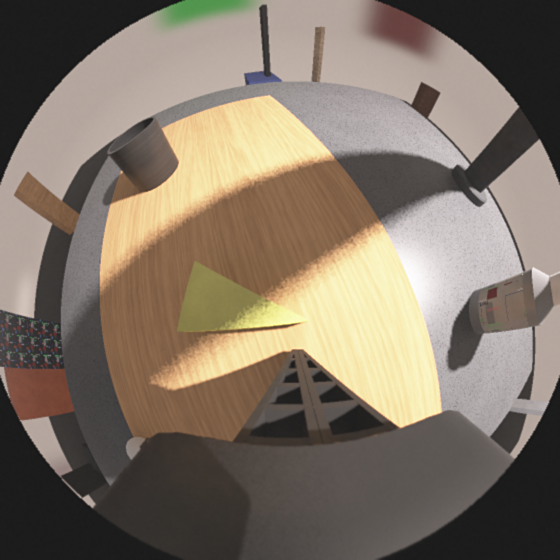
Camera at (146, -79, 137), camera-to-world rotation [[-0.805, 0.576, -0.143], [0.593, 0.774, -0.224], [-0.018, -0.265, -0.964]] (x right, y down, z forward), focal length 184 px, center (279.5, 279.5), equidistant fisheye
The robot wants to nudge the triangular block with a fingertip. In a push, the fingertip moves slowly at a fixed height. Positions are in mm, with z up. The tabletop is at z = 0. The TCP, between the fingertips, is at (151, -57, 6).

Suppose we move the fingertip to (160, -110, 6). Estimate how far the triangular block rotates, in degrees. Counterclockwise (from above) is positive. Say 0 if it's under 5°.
31
